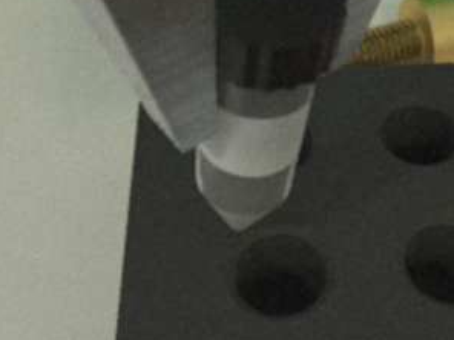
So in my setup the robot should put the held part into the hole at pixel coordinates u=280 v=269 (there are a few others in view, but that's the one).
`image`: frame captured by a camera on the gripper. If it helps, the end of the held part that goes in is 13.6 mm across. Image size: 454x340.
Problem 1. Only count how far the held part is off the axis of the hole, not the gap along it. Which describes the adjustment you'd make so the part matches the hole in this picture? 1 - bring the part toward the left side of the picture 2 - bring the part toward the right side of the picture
2

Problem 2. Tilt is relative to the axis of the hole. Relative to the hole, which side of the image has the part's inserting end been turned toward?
Left

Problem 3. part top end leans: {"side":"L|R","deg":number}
{"side":"R","deg":9}

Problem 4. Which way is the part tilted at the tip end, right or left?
Left

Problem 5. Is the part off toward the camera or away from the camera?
away from the camera
